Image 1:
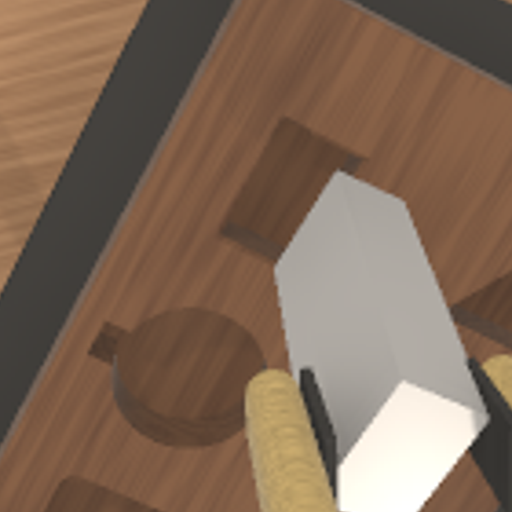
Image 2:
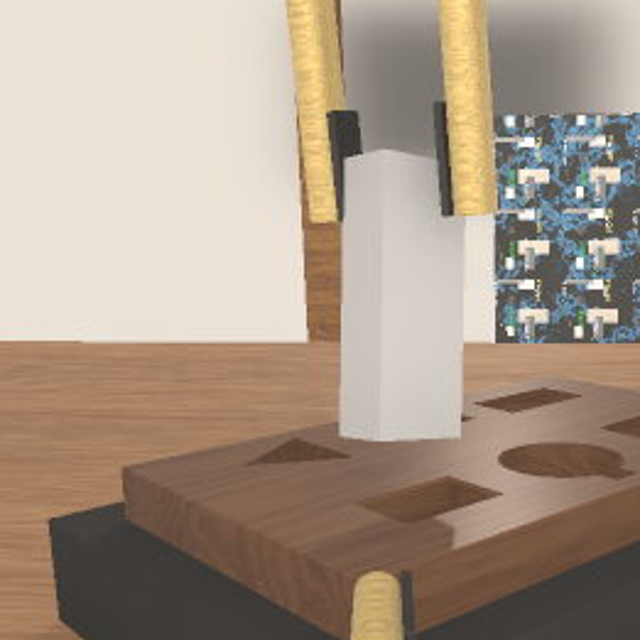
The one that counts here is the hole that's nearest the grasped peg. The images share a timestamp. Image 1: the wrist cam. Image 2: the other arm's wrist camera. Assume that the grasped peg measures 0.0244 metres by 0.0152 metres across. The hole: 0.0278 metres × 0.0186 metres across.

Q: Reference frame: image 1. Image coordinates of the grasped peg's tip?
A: (338, 234)
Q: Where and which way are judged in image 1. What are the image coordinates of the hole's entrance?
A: (291, 198)
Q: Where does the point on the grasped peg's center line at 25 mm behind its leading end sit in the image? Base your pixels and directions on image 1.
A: (358, 307)
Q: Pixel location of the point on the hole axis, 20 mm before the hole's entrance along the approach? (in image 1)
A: (300, 232)
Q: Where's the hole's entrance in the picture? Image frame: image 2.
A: (429, 498)
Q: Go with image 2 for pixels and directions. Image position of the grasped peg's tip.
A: (401, 436)
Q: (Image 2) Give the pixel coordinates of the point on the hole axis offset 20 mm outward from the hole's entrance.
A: (427, 414)
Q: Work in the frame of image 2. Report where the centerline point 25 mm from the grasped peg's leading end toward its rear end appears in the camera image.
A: (402, 330)
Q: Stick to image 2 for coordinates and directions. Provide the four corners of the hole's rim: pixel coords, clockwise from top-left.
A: (357, 503), (447, 477), (499, 493), (408, 522)
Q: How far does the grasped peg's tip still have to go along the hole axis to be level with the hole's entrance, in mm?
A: 13 mm
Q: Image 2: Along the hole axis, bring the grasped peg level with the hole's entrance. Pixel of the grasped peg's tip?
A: (402, 491)
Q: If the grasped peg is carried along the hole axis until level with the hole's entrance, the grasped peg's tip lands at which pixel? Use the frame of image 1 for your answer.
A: (330, 212)
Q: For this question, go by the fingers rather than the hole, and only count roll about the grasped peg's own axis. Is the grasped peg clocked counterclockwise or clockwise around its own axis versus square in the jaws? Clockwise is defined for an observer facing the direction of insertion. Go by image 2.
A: Clockwise
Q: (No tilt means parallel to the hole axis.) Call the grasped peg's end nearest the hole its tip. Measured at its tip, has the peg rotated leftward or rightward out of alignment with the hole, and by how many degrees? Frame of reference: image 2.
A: Leftward, 2°
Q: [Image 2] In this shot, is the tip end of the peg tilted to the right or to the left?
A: It's tilted to the left.
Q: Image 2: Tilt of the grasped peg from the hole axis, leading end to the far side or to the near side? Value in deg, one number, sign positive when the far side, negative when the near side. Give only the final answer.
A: -10
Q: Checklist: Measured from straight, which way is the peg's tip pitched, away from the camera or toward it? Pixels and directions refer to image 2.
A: The tip is pitched 10° toward the camera.
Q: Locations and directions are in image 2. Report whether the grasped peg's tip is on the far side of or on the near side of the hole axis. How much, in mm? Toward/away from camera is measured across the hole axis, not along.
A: Far side, 6 mm
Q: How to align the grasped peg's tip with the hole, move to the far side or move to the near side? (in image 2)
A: Near side
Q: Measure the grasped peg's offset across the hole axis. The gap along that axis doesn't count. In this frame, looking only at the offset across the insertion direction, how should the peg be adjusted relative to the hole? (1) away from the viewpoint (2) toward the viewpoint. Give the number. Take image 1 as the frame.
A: 2
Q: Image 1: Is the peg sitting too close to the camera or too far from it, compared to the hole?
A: Too far
